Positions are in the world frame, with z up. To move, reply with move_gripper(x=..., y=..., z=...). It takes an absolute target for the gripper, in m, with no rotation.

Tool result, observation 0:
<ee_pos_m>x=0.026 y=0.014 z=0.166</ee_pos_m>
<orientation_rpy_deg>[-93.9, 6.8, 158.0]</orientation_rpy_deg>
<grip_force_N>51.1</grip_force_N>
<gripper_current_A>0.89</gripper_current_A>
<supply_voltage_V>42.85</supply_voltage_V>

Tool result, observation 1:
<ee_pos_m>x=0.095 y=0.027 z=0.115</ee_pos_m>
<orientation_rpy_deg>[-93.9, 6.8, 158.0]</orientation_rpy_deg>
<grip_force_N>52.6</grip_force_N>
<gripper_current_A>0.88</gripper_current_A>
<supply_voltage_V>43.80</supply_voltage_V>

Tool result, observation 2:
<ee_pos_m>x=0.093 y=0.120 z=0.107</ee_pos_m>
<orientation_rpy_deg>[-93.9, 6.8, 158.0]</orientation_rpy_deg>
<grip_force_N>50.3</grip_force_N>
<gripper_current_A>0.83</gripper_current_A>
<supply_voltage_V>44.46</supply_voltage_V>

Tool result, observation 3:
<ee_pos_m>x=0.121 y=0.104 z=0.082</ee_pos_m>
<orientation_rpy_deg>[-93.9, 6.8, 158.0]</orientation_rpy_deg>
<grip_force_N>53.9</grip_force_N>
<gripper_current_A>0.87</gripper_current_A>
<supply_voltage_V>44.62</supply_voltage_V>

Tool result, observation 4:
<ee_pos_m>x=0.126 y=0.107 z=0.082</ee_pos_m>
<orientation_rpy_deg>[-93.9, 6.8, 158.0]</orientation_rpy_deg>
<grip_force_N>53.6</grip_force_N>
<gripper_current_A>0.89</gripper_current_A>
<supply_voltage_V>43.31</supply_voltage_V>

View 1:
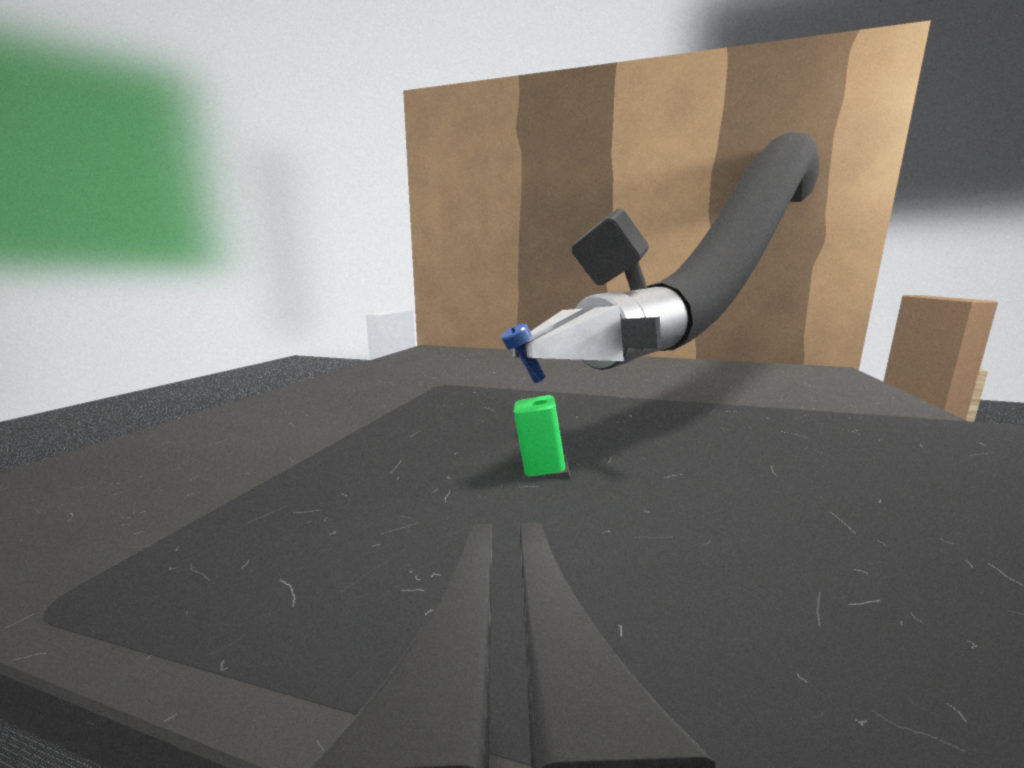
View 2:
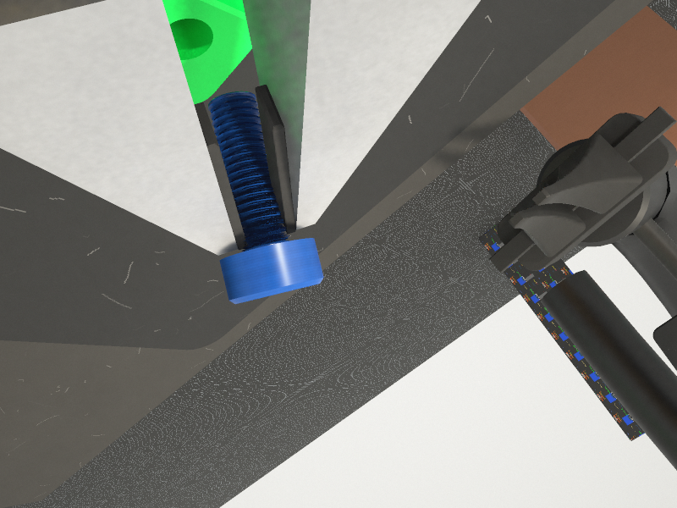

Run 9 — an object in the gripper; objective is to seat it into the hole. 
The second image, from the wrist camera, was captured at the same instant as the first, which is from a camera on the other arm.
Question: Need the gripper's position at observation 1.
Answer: x=0.095 y=0.027 z=0.115
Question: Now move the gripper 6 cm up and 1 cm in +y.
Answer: move_gripper(x=0.126, y=0.117, z=0.142)
